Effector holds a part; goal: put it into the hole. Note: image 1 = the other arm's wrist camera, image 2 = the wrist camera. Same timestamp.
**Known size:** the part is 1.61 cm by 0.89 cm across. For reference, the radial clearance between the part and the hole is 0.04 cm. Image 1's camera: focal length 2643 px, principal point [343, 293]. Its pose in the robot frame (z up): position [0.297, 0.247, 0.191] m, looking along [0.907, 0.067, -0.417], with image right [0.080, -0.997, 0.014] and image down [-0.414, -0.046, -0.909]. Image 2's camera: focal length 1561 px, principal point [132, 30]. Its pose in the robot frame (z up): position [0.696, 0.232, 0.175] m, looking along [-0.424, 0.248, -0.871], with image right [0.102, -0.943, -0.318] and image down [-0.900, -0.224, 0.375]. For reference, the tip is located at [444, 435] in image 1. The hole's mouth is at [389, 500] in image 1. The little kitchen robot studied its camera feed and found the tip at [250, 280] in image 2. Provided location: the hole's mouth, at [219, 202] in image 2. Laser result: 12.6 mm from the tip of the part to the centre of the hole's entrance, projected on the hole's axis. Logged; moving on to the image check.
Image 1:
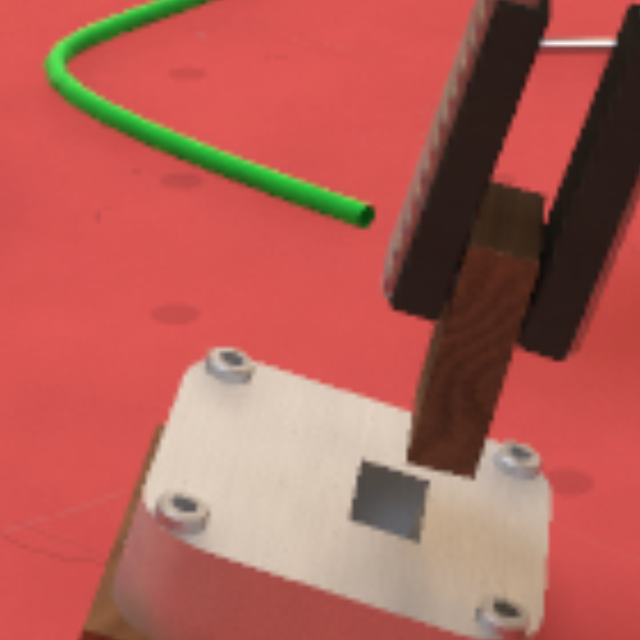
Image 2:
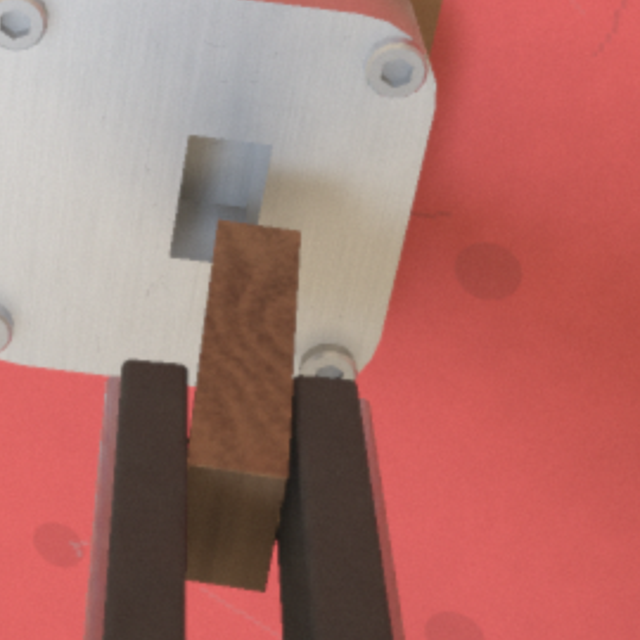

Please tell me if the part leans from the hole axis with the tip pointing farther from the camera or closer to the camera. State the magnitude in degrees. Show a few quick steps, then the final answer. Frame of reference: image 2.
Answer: If it were straight, the part would be seen about 35° from end-on
It's seen about 42° from end-on
Its tail end leans 42 - 35 = 7° farther from the camera, so its tip points closer to the camera
Final answer: 7 degrees closer
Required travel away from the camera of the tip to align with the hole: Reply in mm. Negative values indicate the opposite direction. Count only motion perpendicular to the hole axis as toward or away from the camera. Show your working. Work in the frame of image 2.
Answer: Image 2: tip at [250, 280], hole at [219, 202]
Image 1: tip at [444, 435], hole at [389, 500]
Let g be the gap along the axis, d the offset away from image 2's camera, and s the offset to the right in image 2
s ≈ 3.1 mm
In image 2 it looks 8.5 mm out along the axis: 0.53 g + 0.85 d - 0.01 s = 8.5
In image 1 it looks 10.3 mm out along the axis: 0.87 g - 0.47 d + 0.13 s = 10.3
Solving: g = 12.6 mm, d = 2.2 mm
Final answer: -2.2
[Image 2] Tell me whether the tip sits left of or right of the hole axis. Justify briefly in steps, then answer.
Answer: Tip at [250, 280], hole at [219, 202]
Gap along the axis ≈ 12.6 mm
Pushed straight in, it lands at [247, 218]
Its miss has a component of 26.9 px right
Scale that way ≈ 8.61 px/mm
Offset = 26.9 / 8.61 = 3.1 mm
Final answer: right
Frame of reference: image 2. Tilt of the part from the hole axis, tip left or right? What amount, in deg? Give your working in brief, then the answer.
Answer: Tip at [250, 280]
30 mm back along its center line: [230, 497]
If it were straight, that would be at [261, 467]
The difference has a component of 32.0 px left
At about 10.82 px/mm, that's 32.0 / 10.82 = 3.0 mm
Its tail end leans asin(3.0 / 30) = 6° that way, so its tip points right
Final answer: 6 degrees right
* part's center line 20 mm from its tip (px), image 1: [481, 310]
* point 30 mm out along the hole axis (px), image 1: [462, 306]
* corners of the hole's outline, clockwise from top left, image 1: [361, 458], [429, 481], [419, 543], [348, 520]
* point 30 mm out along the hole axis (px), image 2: [224, 363]
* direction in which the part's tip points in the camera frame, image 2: [0.13, -0.54, 0.83]
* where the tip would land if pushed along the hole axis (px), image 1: [414, 514]
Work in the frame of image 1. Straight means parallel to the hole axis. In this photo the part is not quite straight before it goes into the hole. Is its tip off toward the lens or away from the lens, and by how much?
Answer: Away from the lens, 9°
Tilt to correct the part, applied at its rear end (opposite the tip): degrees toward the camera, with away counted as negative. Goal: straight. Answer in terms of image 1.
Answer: -9°
